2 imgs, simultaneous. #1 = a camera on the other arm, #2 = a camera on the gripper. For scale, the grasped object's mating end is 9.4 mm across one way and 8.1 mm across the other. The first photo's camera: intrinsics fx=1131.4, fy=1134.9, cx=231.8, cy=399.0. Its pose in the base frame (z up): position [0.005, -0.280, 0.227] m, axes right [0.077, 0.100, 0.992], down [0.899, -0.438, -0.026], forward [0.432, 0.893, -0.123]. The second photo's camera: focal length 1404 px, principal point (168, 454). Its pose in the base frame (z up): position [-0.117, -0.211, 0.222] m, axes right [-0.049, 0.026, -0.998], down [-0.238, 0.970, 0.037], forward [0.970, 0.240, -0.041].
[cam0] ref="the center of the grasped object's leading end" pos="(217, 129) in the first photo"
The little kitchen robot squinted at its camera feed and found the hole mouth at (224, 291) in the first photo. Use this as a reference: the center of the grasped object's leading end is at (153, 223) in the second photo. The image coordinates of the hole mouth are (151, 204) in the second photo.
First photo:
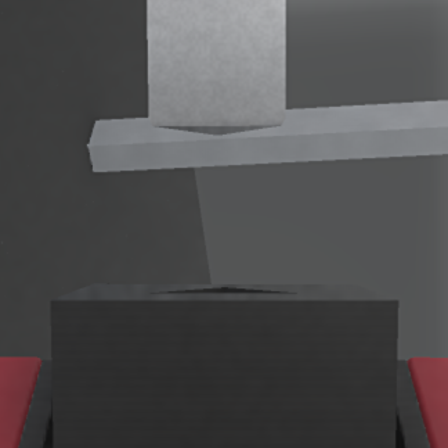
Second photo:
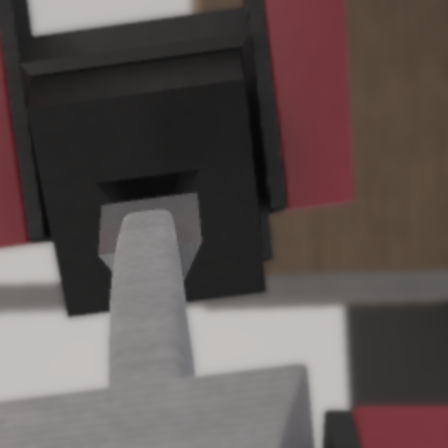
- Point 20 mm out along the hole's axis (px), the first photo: (224, 13)
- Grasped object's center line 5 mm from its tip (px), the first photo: (216, 56)
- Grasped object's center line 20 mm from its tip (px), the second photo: (154, 311)
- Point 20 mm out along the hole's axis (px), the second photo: (151, 282)
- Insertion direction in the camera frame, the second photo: [-0.01, -0.52, 0.85]
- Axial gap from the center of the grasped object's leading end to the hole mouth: 12 mm
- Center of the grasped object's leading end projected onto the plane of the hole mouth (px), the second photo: (153, 181)
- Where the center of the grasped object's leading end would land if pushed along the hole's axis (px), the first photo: (217, 292)

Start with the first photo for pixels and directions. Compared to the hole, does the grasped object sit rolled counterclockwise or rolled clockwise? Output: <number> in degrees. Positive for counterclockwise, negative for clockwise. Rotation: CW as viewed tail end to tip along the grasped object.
0.0

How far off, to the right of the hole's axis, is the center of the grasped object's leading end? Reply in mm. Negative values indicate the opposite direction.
-1

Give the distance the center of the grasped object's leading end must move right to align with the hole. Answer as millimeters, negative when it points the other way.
+1

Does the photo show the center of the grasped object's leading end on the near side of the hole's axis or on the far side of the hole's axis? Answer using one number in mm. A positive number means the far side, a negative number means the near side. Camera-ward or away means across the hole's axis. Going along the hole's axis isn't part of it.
-3

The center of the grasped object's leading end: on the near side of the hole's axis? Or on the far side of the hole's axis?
Near side
